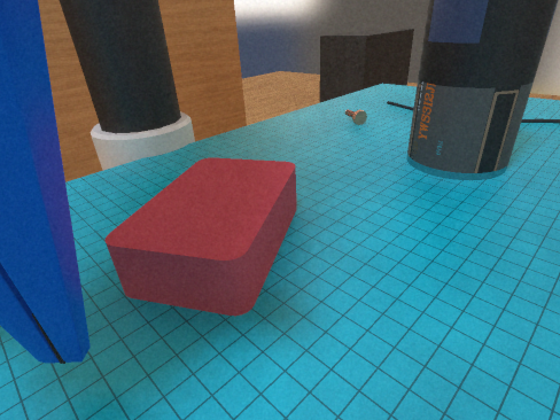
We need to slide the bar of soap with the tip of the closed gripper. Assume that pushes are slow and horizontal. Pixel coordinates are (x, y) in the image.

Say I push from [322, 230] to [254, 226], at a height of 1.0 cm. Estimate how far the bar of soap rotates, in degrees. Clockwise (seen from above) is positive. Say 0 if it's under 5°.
0
